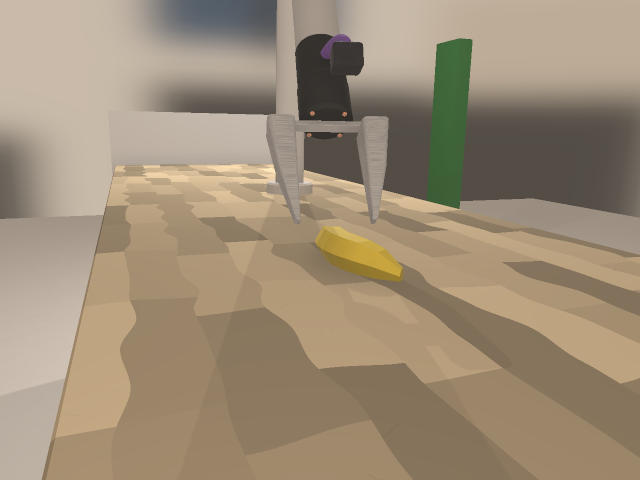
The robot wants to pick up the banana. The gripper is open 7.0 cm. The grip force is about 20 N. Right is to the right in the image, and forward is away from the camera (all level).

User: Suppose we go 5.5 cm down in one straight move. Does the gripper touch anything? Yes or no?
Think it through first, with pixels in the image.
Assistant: Path of the gripper's tip: (336, 221) to (335, 277)
Height above the table: 3.7 cm to -1.9 cm
After 3.4 cm, a finger hits the table at (371, 257).
Answer: Yes
